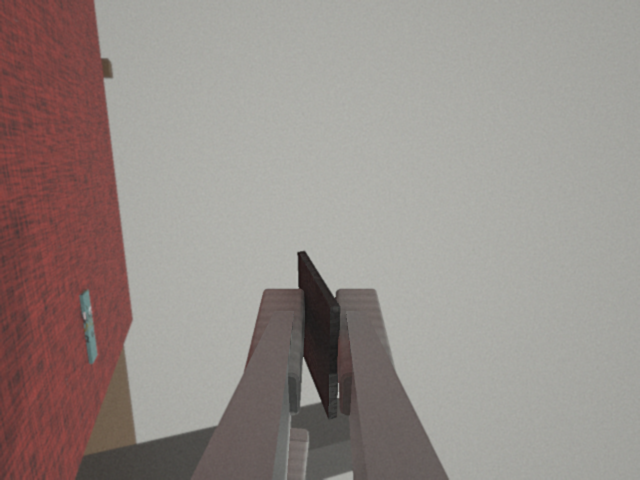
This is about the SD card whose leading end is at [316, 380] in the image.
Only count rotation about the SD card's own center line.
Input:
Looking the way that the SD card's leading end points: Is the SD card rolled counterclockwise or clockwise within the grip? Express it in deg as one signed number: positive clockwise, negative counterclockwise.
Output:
-18.5
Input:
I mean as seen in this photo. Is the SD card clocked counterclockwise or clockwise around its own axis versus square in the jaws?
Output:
Counterclockwise
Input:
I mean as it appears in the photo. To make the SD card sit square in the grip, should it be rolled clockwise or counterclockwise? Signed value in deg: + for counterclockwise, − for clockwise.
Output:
-18.5
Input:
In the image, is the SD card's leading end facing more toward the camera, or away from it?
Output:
Away
